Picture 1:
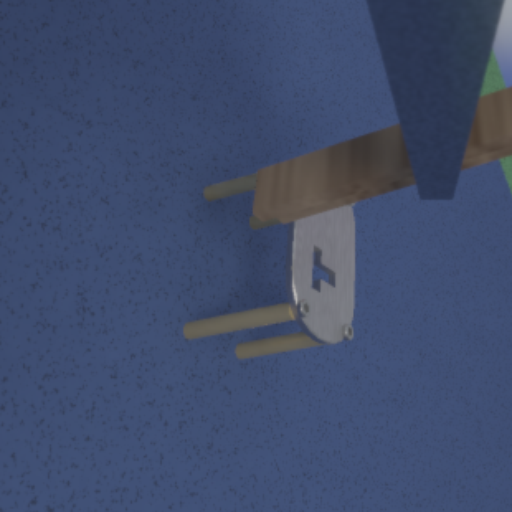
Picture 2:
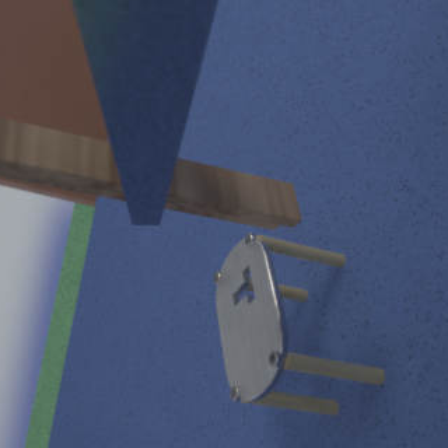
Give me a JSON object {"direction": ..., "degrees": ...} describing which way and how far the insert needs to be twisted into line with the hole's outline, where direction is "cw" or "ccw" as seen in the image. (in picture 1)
{"direction": "ccw", "degrees": 6}

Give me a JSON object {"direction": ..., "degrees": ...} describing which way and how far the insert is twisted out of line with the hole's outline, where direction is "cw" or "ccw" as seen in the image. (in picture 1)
{"direction": "cw", "degrees": 6}

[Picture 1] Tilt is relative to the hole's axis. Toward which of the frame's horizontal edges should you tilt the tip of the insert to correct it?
Toward the top edge

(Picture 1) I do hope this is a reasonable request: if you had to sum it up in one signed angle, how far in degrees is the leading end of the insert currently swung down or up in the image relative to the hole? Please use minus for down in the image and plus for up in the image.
-3°

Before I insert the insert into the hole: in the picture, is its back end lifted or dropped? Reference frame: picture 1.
Lifted

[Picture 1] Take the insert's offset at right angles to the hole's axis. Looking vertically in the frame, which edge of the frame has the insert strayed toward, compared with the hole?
The top edge

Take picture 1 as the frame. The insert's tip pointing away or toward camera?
toward

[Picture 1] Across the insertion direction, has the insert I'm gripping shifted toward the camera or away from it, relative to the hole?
It has shifted toward the camera.

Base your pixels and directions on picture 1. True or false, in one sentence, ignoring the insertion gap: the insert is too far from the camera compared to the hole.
False, it is not too far from the camera.

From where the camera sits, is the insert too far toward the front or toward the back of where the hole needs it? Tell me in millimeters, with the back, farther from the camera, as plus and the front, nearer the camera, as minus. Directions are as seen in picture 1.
-37 mm
